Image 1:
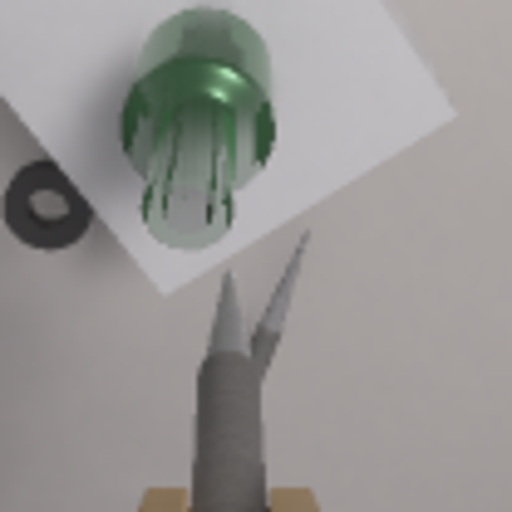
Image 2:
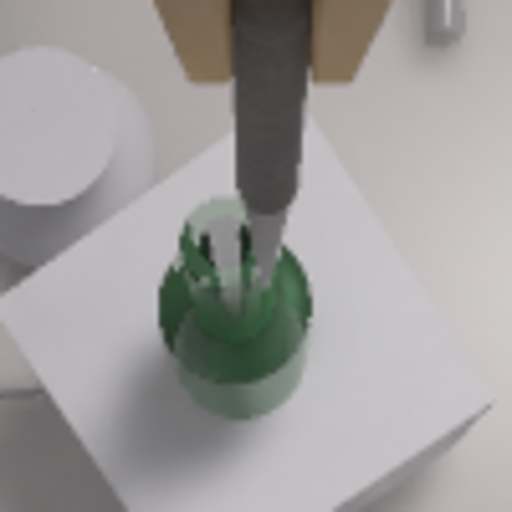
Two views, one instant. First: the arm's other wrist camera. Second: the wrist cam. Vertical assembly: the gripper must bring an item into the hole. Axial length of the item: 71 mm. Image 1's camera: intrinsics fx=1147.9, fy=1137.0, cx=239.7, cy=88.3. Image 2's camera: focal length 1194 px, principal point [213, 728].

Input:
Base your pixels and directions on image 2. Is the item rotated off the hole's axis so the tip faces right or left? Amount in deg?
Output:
Left, 2 degrees
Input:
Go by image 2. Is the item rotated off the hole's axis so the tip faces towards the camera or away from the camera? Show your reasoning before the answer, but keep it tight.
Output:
If it were straight, the item would be seen about 16° from end-on
It's seen about 21° from end-on
Its rear end leans 21 - 16 = 5° away from the camera, so its tip points towards the camera
Answer: Towards
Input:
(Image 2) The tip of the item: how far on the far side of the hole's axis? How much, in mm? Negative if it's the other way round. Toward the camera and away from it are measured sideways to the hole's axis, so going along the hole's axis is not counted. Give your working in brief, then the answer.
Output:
Image 2: tip at [265, 284], hole at [225, 243]
Image 1: tip at [228, 275], hole at [187, 210]
Let g be the gap along the axis, d the offset away from image 2's camera, and s the offset to the right in image 2
s ≈ 5.3 mm
In image 2 it looks -6.6 mm out along the axis: 0.31 g + 0.95 d - 0.04 s = -6.6
In image 1 it looks 8.9 mm out along the axis: 0.42 g - 0.88 d - 0.22 s = 8.9
Solving: g = 5.9 mm, d = -8.6 mm
Answer: -8.6
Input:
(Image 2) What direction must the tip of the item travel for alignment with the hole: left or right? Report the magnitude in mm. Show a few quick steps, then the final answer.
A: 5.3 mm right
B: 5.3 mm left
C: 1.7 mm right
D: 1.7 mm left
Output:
Tip at [265, 284], hole at [225, 243]
Gap along the axis ≈ 6.0 mm
Pushed straight in, it lands at [265, 296]
Its miss has a component of 34.9 px right
Scale that way ≈ 6.54 px/mm
Offset = 34.9 / 6.54 = 5.3 mm
Answer: B
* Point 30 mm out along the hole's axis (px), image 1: [174, 308]
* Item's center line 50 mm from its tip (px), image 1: [228, 457]
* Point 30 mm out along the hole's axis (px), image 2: [214, 166]
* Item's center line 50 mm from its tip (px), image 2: [269, 105]
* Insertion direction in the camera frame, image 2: [0.06, -0.08, 1.00]
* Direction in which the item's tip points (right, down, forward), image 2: [0.03, 0.01, 1.00]
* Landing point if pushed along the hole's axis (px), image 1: [229, 257]
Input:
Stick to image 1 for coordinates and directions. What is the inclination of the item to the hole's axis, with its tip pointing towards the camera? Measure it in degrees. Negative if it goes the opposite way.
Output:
-5
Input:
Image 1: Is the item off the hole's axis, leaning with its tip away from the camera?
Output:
Yes
